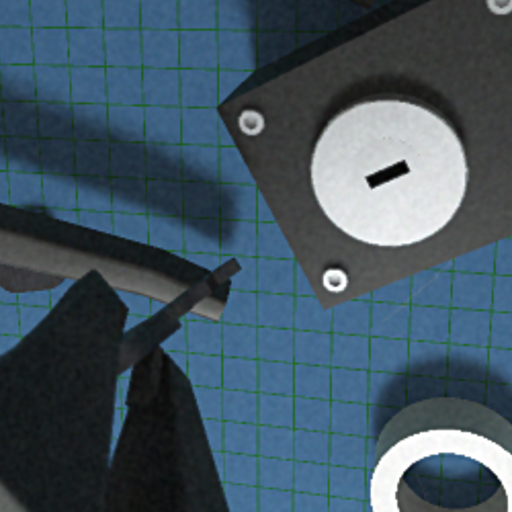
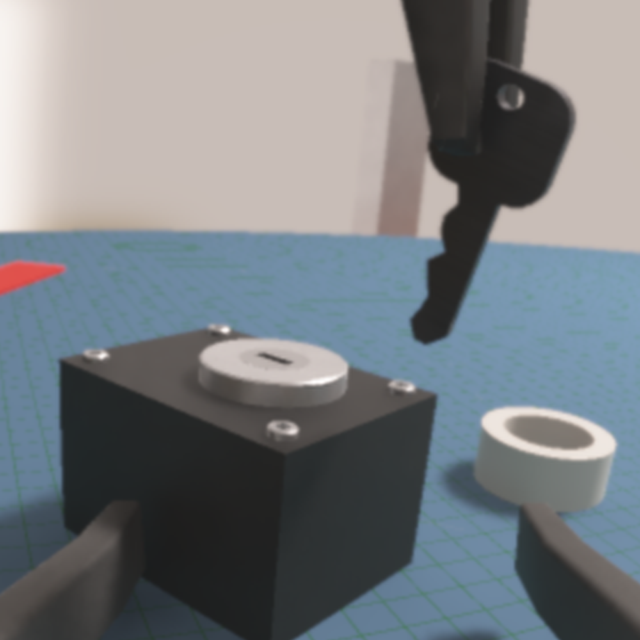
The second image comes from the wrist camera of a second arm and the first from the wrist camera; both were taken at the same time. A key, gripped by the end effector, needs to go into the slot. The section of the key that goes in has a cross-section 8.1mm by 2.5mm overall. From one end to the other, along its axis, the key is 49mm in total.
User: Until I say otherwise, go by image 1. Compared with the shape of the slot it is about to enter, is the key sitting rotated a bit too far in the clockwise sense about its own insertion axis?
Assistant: No
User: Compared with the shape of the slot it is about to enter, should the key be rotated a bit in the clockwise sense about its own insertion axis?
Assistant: Yes
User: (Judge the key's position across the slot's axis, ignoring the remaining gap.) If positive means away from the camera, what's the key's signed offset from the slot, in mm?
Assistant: +24.4 mm
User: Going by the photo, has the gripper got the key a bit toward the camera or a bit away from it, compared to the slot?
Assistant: A bit away from the camera, 24.4 mm.
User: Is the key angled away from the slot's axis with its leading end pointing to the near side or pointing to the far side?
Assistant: near side
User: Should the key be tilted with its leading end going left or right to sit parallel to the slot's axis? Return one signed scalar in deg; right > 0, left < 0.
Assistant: -15.8
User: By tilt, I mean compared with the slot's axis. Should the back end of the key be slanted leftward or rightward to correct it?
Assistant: It should be slanted rightward.
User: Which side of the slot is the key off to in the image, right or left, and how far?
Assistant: Left, 20.5 mm
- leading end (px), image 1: (233, 265)
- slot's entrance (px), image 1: (387, 174)
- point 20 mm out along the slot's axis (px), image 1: (380, 208)
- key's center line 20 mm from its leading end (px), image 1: (176, 309)
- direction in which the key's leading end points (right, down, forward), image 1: [0.53, -0.29, 0.80]
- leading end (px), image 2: (422, 340)
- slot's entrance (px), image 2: (274, 358)
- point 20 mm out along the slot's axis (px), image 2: (282, 258)
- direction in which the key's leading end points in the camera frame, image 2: [-0.27, 0.79, 0.55]
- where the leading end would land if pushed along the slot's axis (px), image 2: (413, 401)
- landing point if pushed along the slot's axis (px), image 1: (245, 243)
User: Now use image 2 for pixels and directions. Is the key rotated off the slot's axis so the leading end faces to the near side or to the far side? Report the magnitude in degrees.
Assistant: 14.8° to the far side
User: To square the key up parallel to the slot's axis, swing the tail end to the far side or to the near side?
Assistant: far side
